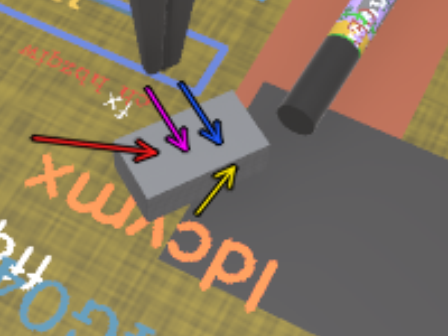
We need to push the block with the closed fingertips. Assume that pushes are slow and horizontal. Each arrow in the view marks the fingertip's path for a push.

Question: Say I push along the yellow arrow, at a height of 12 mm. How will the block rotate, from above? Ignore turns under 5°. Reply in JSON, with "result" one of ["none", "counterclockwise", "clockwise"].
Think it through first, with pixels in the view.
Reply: The push goes from [197, 213] to [233, 167].
In the view, it goes mostly up.
The center of mass is at [190, 155]. Projected to the push's height, it's at [190, 150].
The push's line passes right of the center of mass.
Pushing up, right of the center of mass, turns it counterclockwise.
Answer: {"result": "counterclockwise"}
